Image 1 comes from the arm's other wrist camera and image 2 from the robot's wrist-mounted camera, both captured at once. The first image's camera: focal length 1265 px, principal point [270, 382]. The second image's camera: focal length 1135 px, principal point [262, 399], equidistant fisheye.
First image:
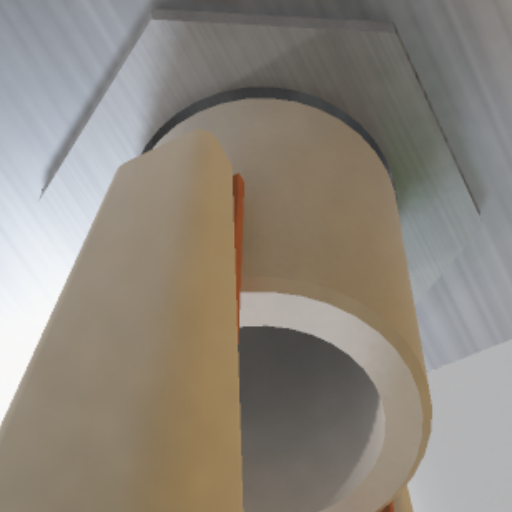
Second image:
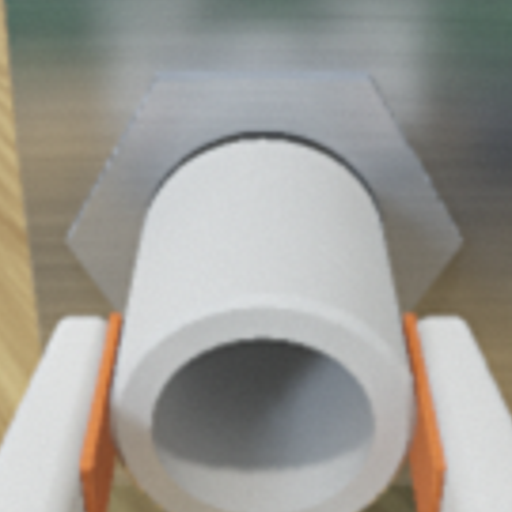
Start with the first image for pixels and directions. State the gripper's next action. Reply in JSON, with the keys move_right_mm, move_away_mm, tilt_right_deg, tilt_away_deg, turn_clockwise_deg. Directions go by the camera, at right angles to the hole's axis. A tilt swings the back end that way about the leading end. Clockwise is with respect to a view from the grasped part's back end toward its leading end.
{"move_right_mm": 0.0, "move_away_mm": -0.1, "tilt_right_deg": 0, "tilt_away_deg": 0, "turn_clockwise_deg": 0}
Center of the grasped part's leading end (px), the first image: [262, 225]
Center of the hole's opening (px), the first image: [262, 214]
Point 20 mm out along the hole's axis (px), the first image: [261, 327]
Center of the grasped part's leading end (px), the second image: [262, 251]
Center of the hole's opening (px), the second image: [263, 242]
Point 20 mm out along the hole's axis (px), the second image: [262, 341]
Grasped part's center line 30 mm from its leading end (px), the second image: [262, 418]
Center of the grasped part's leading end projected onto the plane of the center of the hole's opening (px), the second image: [262, 242]
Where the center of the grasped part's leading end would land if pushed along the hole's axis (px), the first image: [262, 214]

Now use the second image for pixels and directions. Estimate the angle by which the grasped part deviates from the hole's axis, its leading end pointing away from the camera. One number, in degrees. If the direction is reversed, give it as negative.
0

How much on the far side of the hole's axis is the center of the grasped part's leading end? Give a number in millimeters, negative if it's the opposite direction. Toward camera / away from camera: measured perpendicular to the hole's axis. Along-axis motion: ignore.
0.0
